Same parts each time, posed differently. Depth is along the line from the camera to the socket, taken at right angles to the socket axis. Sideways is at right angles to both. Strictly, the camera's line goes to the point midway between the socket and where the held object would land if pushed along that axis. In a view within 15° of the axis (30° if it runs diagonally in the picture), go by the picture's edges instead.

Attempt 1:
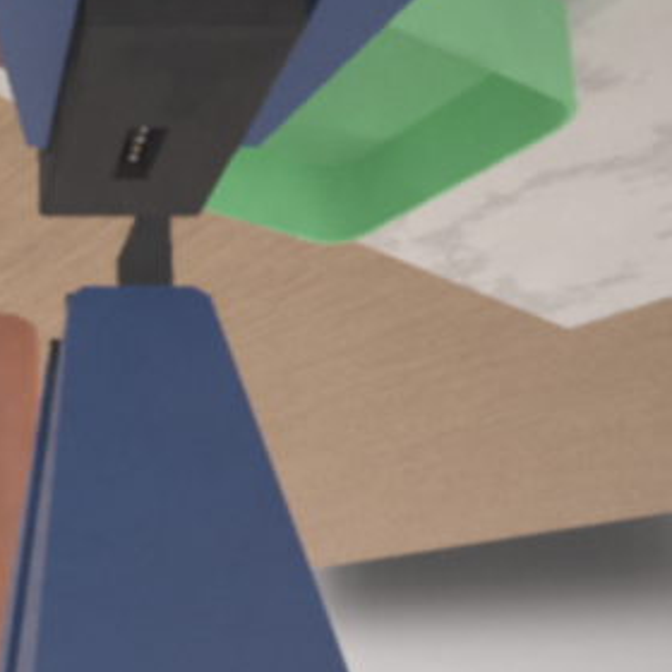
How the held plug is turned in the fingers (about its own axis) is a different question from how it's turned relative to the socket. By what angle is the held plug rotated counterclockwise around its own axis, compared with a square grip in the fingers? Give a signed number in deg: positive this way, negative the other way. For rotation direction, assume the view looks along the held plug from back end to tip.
0
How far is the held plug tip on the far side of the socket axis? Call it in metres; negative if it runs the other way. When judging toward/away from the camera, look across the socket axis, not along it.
0.0000
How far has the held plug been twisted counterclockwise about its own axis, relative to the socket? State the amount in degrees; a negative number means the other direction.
0
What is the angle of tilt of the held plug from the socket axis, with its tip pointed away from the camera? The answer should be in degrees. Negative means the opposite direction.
0
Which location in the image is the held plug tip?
(142, 237)

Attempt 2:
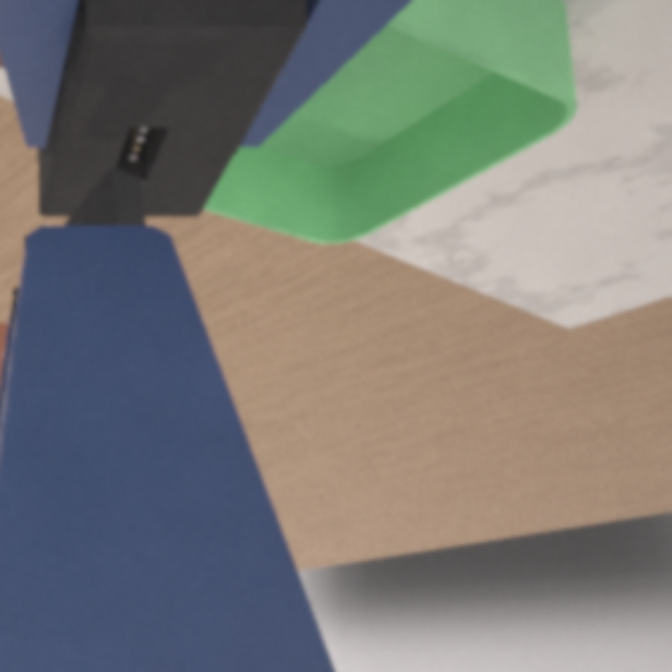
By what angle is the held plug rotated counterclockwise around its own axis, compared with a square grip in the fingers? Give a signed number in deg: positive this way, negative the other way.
-25
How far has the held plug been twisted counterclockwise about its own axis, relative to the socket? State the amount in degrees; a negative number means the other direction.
-25
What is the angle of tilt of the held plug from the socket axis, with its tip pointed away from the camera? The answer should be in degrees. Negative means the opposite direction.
14
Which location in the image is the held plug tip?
(100, 200)

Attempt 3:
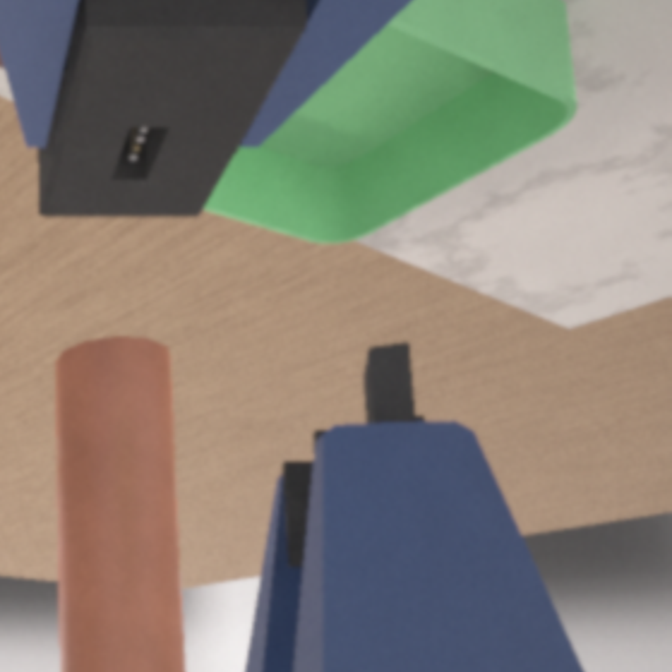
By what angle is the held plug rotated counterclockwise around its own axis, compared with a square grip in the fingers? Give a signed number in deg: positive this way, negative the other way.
16
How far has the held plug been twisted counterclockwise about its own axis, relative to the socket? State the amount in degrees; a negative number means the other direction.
22
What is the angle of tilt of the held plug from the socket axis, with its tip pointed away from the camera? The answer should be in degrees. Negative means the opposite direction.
0
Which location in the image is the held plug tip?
(384, 359)

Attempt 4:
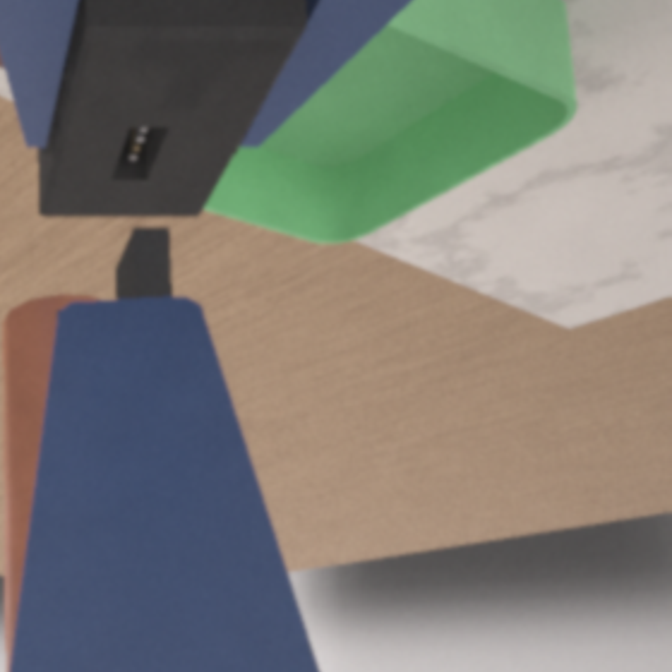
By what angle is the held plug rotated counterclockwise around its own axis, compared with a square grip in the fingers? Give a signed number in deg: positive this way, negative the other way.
-6
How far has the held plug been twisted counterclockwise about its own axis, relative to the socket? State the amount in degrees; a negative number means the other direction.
0
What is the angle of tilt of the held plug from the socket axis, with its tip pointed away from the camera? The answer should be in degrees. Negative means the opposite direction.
0
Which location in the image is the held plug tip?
(140, 247)

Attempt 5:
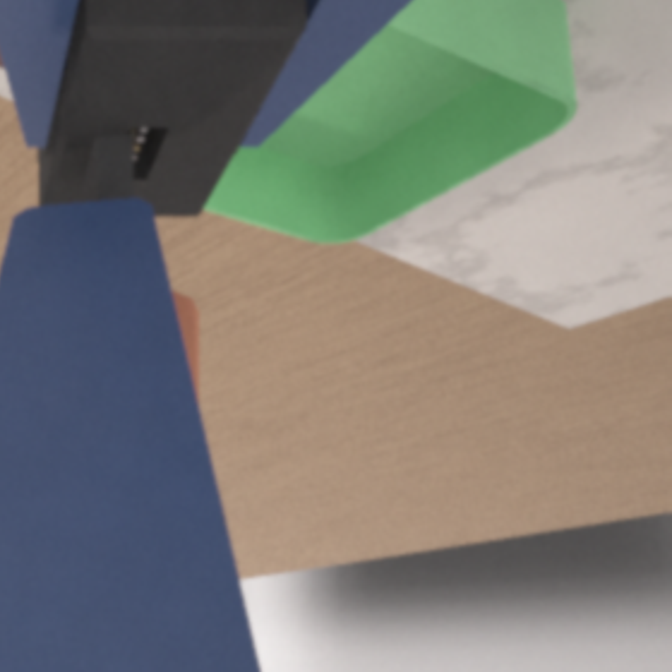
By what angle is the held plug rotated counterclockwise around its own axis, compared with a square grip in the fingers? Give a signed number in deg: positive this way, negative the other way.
-11
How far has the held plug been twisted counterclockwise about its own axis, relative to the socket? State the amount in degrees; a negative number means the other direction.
1
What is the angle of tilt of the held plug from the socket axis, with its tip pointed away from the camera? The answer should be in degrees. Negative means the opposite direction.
-1
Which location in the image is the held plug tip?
(106, 158)

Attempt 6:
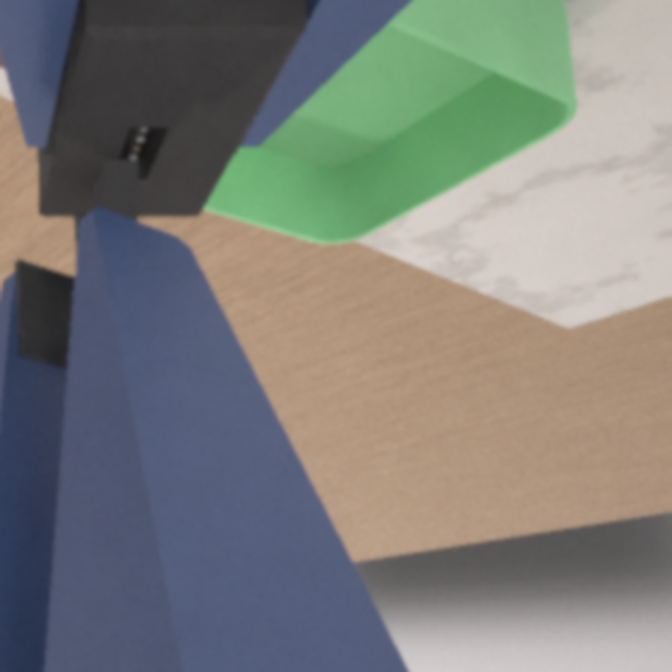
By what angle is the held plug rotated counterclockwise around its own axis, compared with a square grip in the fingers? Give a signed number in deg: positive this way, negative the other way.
31
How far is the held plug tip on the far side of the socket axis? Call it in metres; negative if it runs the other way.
0.0040
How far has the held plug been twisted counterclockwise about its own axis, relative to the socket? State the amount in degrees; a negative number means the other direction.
1
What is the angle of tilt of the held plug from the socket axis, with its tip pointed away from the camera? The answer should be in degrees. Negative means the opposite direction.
-4
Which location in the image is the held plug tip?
(112, 179)

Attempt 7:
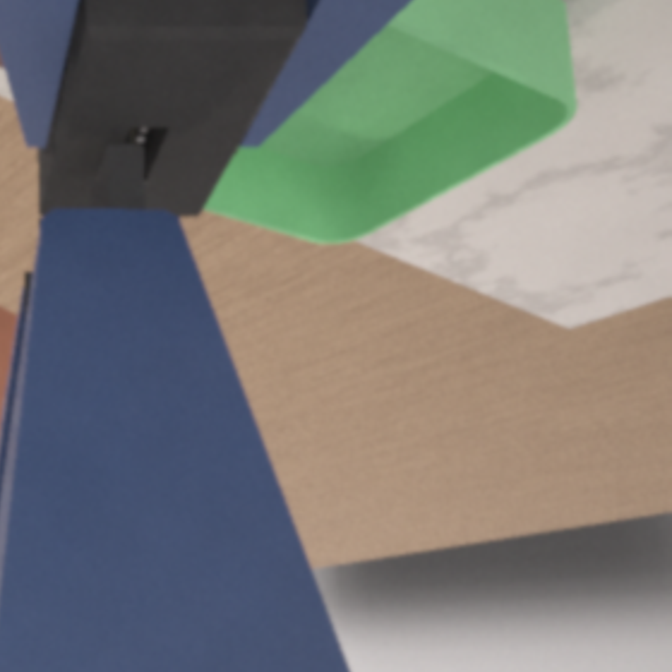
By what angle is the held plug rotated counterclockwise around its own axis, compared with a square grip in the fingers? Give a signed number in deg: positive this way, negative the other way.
0
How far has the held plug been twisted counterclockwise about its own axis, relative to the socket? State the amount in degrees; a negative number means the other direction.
-1
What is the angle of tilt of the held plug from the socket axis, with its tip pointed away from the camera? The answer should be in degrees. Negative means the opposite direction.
-2
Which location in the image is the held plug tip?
(115, 166)

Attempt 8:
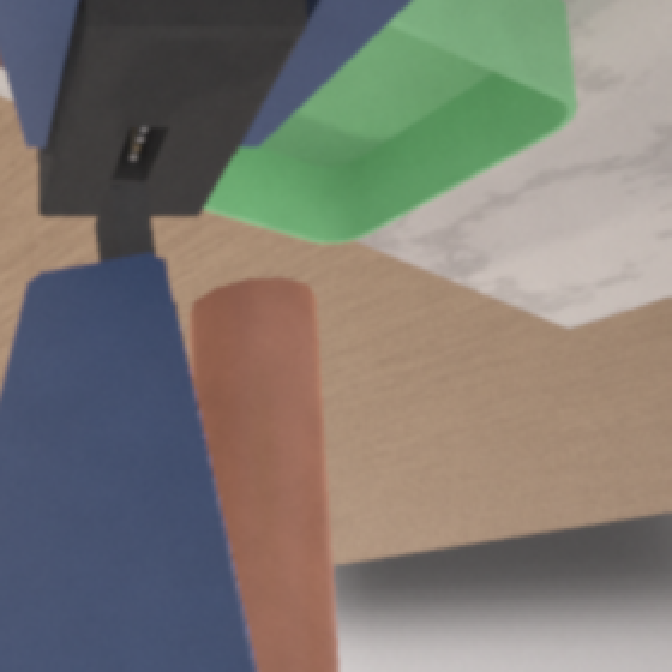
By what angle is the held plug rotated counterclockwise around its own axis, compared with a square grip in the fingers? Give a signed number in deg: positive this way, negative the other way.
-20
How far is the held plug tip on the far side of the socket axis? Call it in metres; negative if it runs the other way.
-0.0021
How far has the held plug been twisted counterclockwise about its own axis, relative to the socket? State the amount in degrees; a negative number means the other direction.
1
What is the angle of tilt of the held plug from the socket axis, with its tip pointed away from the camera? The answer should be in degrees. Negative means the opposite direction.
-7
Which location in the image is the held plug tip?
(118, 202)
